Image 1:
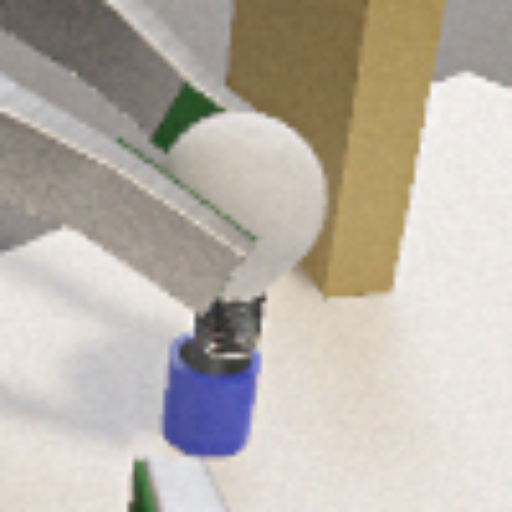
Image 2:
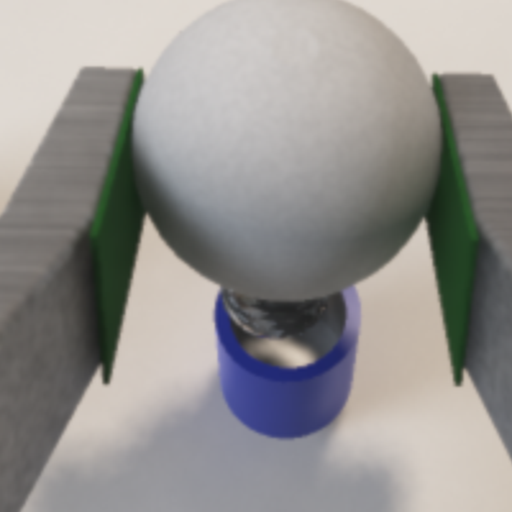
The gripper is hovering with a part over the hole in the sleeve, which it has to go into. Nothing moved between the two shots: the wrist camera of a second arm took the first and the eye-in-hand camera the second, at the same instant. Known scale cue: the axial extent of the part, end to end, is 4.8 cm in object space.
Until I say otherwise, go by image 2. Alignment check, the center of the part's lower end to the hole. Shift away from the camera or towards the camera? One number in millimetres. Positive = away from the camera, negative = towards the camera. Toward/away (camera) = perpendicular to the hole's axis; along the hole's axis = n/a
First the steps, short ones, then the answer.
Image 2: leading end at x=276, y=290, hole at x=288, y=311
Image 1: leading end at x=226, y=339, hole at x=215, y=354
Let g be the gap along the axis, d the offset away from image 2's camera, and s the offset to the right in image 2
s ≈ -1.5 mm
In image 2 it looks 2.6 mm out along the axis: 0.44 g + 0.9 d + 0.01 s = 2.6
In image 1 it looks 3.3 mm out along the axis: 0.83 g - 0.17 d - 0.53 s = 3.3
Solving: g = 3.3 mm, d = 1.3 mm
So: -1.3
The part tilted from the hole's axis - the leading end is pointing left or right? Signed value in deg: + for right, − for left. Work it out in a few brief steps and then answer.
Leading end at x=276, y=290
30 mm back along its center line: x=286, y=156
If it were straight, that would be at x=276, y=155
The difference has a component of 10.1 px right
At about 9.65 px/mm, that's 10.1 / 9.65 = 1.0 mm
Its rear end leans asin(1.0 / 30) = 2° that way, so its leading end points left
So: -2
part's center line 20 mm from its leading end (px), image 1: x=235, y=253
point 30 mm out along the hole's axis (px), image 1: x=231, y=222
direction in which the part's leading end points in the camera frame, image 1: [0.01, 0.75, 0.66]
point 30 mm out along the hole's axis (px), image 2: x=290, y=183
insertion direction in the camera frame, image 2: [-0.04, 0.62, 0.79]
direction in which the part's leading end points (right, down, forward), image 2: [-0.08, 0.62, 0.78]
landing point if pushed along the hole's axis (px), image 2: x=276, y=302
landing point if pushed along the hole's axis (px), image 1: x=224, y=353
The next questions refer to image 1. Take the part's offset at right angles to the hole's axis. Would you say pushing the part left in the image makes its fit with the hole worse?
No
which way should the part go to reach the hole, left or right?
left
